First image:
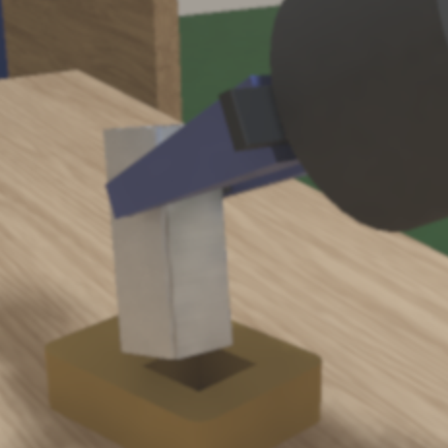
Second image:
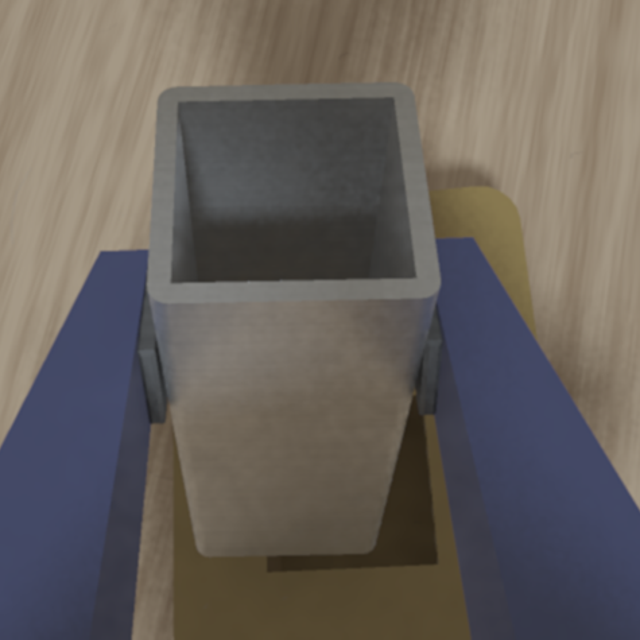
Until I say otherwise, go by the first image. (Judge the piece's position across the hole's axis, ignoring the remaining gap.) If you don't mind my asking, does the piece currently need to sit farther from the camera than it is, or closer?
farther
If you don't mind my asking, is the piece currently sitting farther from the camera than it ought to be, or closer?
closer
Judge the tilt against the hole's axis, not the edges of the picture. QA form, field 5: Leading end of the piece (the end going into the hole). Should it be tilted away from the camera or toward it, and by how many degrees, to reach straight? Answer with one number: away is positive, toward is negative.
15.0°
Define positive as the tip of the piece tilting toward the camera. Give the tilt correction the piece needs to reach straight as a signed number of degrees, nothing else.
-15.0
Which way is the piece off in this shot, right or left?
It's off to the left.
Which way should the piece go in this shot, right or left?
It should go right.
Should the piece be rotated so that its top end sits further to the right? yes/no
yes
